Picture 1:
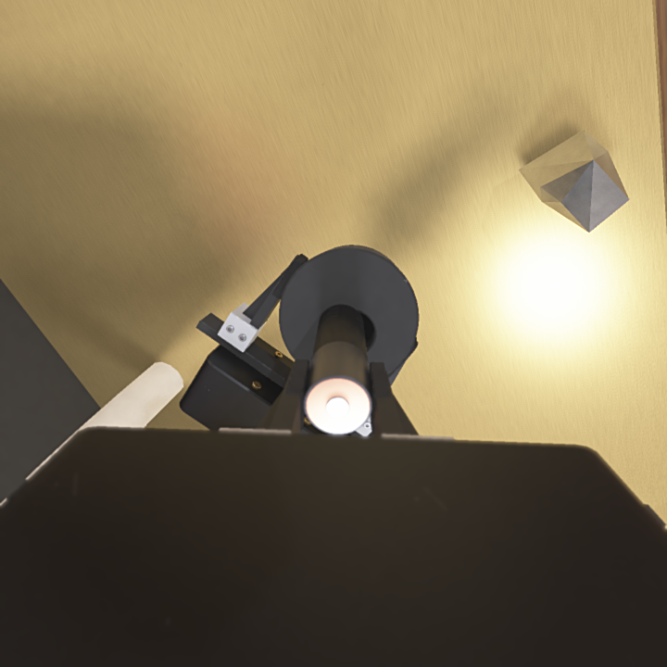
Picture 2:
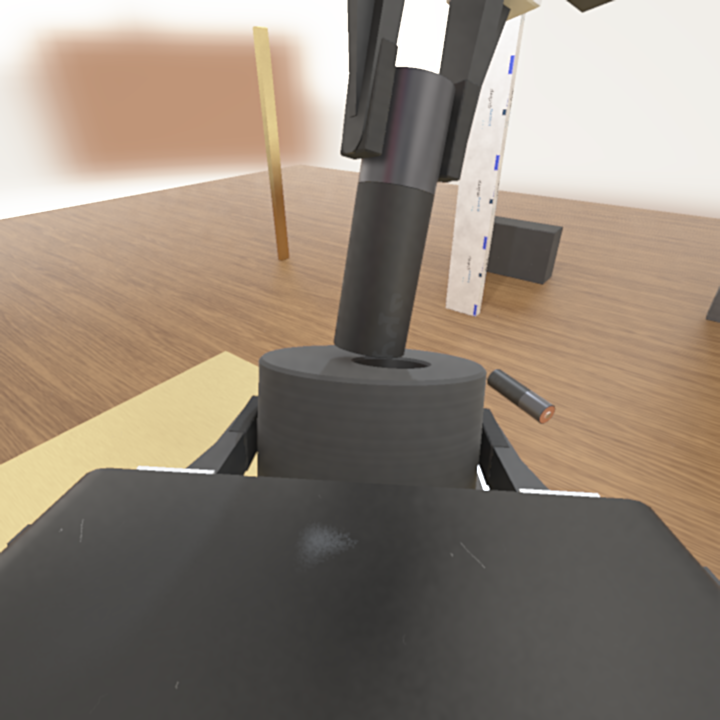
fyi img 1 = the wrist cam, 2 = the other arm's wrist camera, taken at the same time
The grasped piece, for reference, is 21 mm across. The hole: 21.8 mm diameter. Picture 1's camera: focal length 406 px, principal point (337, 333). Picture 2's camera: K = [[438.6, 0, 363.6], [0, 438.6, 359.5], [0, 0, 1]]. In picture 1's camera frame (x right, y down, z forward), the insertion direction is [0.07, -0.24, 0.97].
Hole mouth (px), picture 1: (351, 333)
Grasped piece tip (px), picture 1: (341, 325)
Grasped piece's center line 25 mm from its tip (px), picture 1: (340, 347)
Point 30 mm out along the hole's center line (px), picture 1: (349, 351)
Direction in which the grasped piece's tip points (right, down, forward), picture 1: [0.02, -0.37, 0.93]
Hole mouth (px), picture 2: (391, 361)
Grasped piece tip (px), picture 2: (368, 349)
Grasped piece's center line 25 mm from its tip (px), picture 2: (383, 262)
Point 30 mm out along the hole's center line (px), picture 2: (397, 256)
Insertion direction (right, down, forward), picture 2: [-0.05, 0.99, 0.15]
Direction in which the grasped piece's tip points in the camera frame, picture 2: [-0.16, 0.96, 0.23]
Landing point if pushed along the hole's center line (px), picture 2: (368, 360)
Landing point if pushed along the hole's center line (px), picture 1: (341, 324)
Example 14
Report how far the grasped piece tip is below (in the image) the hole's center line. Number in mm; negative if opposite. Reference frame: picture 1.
-4.5
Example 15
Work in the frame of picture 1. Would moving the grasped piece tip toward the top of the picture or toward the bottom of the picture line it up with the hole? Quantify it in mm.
4.5 mm down
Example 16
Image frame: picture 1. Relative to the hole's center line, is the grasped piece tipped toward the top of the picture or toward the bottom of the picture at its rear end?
Down
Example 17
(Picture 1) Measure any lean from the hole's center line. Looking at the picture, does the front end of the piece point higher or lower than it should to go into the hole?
higher
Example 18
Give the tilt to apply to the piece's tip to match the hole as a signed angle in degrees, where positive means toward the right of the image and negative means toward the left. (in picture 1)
+2.7°
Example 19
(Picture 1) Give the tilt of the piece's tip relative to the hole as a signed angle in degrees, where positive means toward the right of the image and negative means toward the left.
-2.7°
